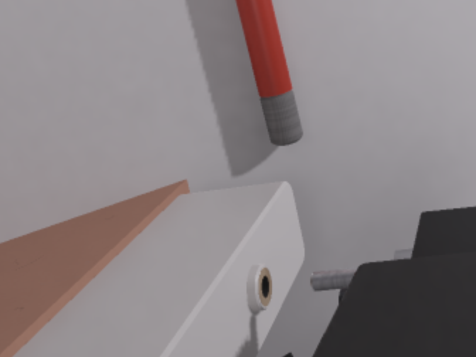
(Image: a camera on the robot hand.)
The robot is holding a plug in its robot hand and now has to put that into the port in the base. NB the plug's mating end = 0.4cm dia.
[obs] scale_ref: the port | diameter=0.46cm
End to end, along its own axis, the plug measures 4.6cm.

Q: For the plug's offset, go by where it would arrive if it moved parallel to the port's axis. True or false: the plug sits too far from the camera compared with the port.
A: False
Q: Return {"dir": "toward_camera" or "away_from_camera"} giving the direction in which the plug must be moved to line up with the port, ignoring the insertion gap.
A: {"dir": "away_from_camera"}
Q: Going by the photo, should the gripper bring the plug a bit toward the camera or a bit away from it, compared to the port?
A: A bit away from the camera, 2 mm.
